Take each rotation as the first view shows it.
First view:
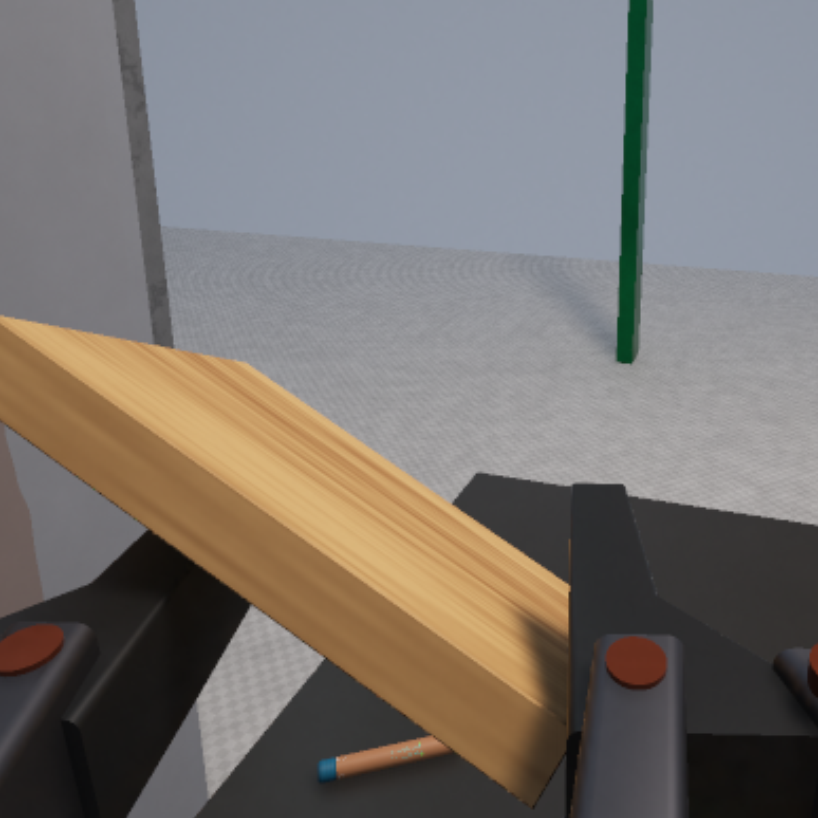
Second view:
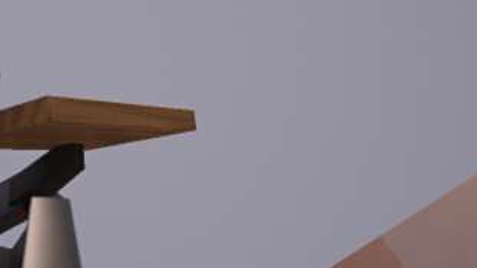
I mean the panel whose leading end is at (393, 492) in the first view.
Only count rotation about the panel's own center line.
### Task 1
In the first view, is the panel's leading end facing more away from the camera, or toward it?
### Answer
Away

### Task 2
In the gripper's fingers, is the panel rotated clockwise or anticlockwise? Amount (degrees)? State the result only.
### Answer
32° clockwise
